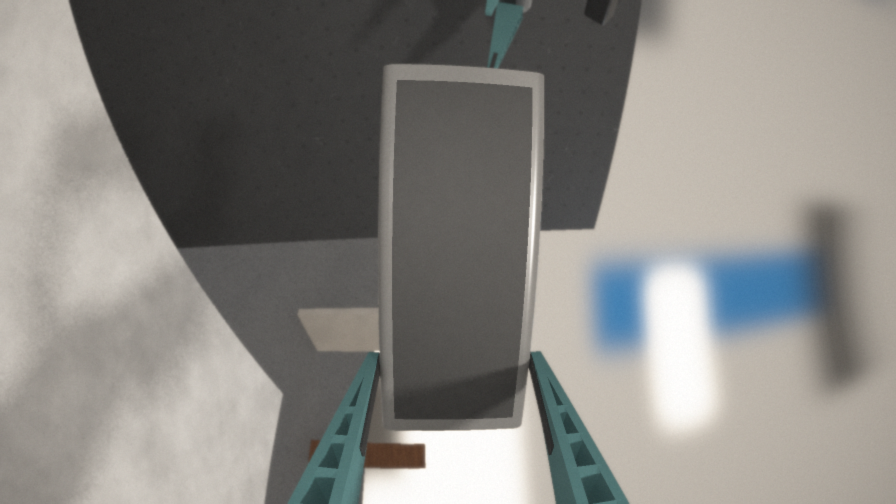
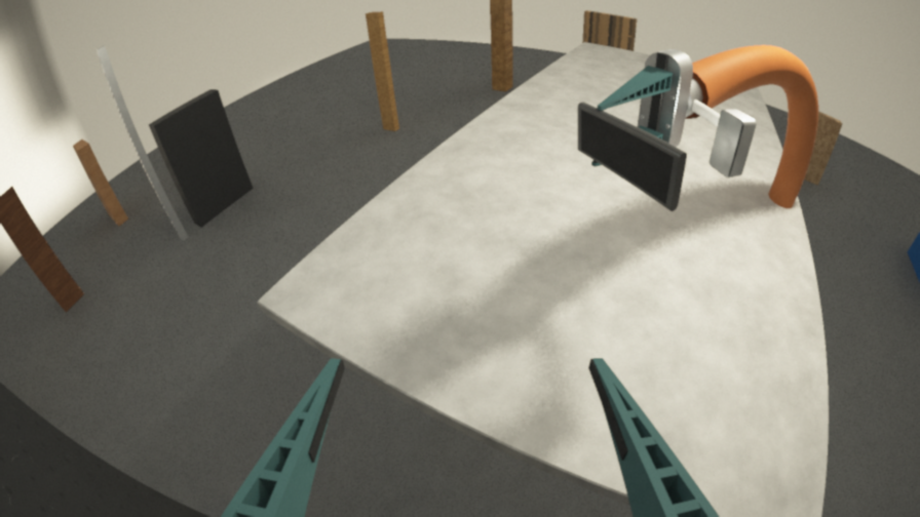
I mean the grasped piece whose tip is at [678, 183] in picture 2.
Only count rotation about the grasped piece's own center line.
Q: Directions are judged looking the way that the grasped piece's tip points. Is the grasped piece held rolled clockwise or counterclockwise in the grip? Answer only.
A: clockwise
